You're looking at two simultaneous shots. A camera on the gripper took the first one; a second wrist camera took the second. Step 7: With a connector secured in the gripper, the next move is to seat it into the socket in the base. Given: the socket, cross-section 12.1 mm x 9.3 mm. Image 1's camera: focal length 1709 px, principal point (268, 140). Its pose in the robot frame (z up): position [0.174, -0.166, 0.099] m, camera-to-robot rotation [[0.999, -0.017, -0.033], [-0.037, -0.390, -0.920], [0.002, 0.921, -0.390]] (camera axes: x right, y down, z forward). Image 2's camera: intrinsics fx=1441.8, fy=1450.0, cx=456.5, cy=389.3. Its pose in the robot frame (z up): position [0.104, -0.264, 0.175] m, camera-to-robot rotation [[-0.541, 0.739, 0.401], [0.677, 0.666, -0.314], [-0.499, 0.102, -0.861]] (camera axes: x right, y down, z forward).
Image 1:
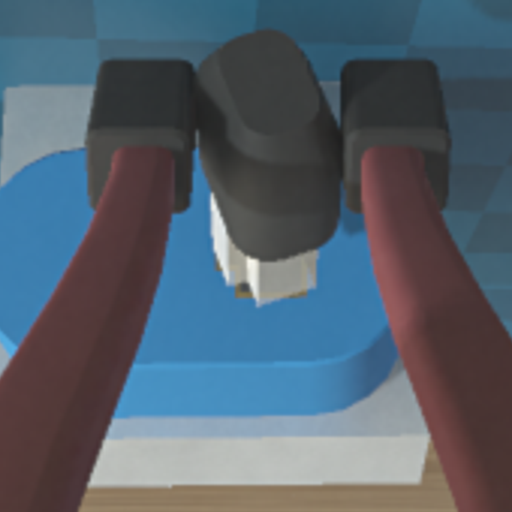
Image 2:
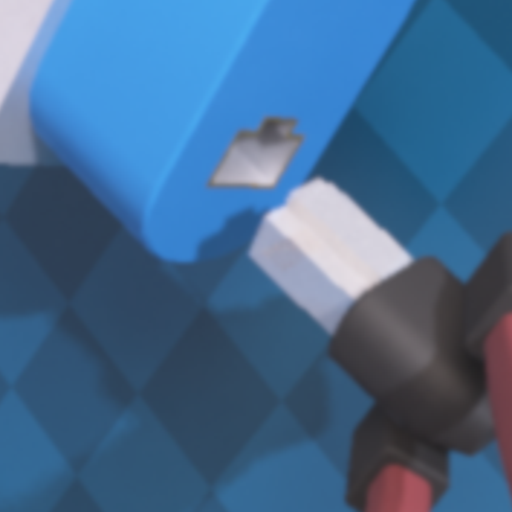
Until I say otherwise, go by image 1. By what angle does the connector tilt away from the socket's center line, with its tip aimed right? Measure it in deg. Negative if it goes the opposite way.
-3
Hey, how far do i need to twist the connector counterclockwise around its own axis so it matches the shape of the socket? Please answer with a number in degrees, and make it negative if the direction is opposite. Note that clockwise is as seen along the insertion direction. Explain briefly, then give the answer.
Across its tip, its midline runs from (230, 264) to (305, 239)
Matched to the socket, that would run from (228, 252) to (308, 252)
So it's rolled about 20° counterclockwise
Final answer: -20
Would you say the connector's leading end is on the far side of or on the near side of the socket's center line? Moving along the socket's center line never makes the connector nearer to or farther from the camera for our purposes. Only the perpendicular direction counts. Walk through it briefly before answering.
Image 1: tip at (268, 252), socket at (270, 242)
Image 2: tip at (289, 217), socket at (256, 160)
Let g be the gap along the axis, d the offset away from image 1's camera, and s the offset to the right in image 1
s ≈ -0.4 mm
In image 1 it looks -1.0 mm out along the axis: 0.34 g + 0.94 d = -1.0
In image 2 it looks 7.2 mm out along the axis: 0.86 g + 0.44 d + 0.25 s = 7.2
Solving: g = 11.1 mm, d = -5.1 mm
Final answer: Near side
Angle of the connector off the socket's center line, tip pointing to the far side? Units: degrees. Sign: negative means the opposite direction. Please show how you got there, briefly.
Tip at (268, 252)
30 mm back along its center line: (268, 110)
If it were straight, that would be at (256, 146)
The difference has a component of 35.6 px to the far side
At about 9.73 px/mm, that's 35.6 / 9.73 = 3.7 mm
Its tail end leans asin(3.7 / 30) = 7° that way, so its tip points to the near side
Final answer: -7
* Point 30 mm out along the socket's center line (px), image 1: (260, 143)
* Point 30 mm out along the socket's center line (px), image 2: (420, 320)
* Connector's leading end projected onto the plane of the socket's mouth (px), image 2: (230, 159)
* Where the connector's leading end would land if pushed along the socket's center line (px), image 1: (272, 283)
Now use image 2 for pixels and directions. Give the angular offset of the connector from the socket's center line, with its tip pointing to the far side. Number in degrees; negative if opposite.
-8
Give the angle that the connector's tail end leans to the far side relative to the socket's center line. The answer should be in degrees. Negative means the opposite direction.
8
